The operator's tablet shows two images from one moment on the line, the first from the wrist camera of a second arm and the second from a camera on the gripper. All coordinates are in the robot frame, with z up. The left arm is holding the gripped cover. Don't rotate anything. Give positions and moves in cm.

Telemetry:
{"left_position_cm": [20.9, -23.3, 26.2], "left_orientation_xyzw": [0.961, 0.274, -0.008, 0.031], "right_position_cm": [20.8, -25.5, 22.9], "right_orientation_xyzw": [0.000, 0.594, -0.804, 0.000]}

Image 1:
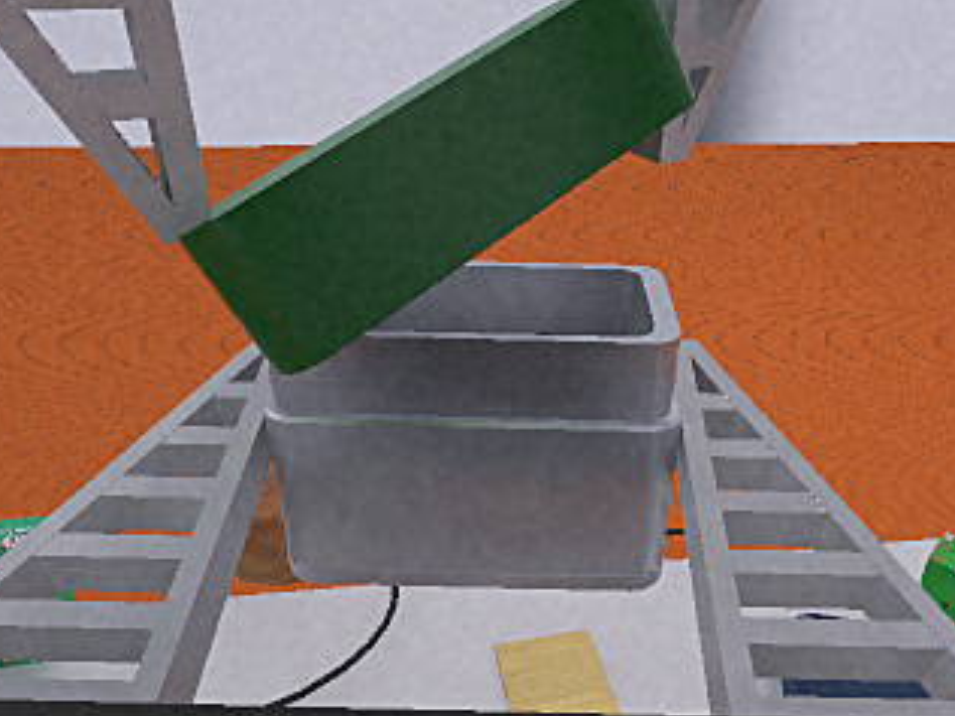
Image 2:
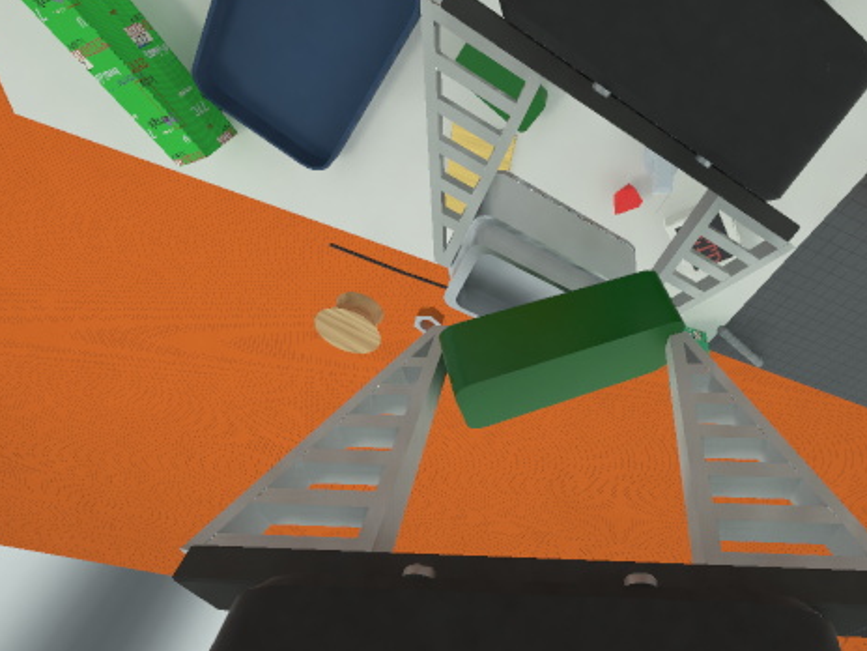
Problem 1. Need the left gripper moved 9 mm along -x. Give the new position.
[20.0, -23.3, 26.2]

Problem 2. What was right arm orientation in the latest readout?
[0.000, 0.594, -0.804, 0.000]
